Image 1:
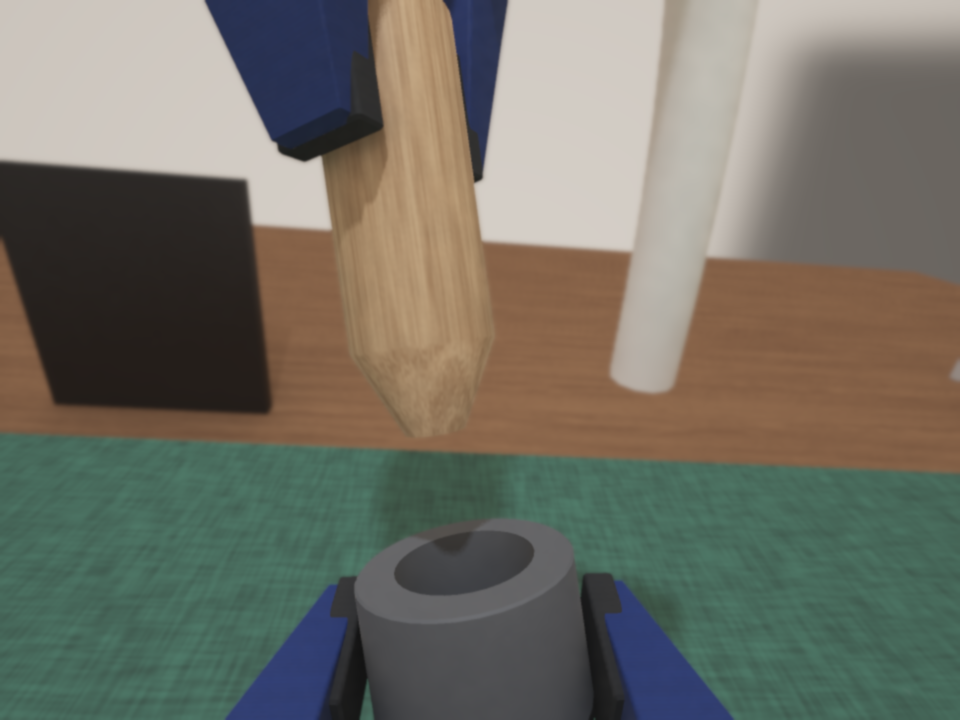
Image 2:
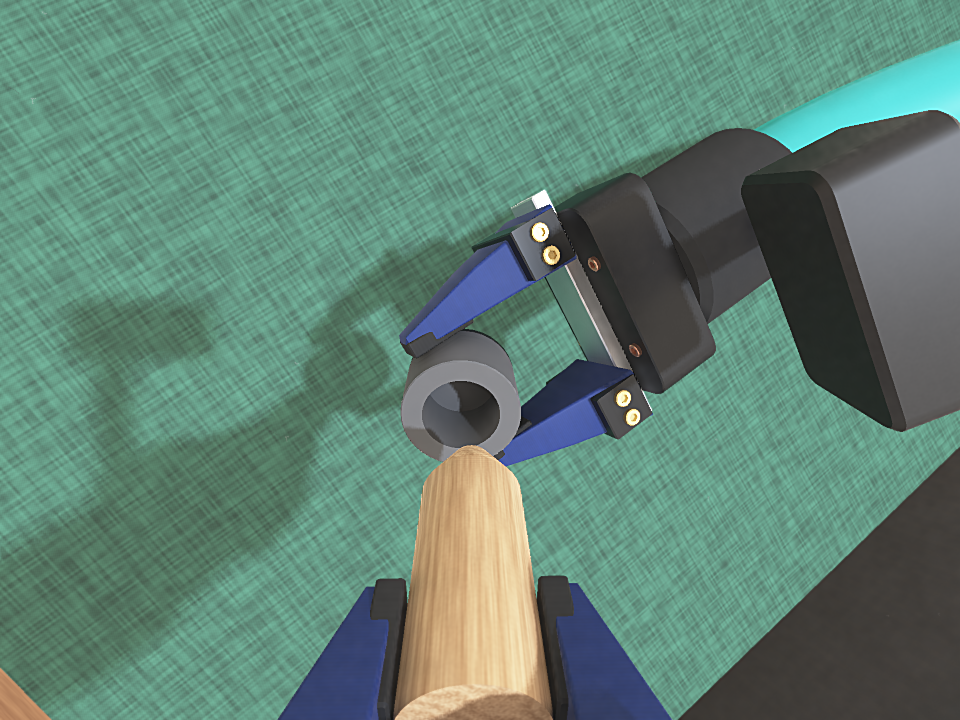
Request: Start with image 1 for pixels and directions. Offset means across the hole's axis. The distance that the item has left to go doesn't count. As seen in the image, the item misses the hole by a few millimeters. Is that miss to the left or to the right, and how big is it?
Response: To the left, 2 mm
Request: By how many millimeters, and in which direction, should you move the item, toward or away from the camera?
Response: 2 mm away from the camera
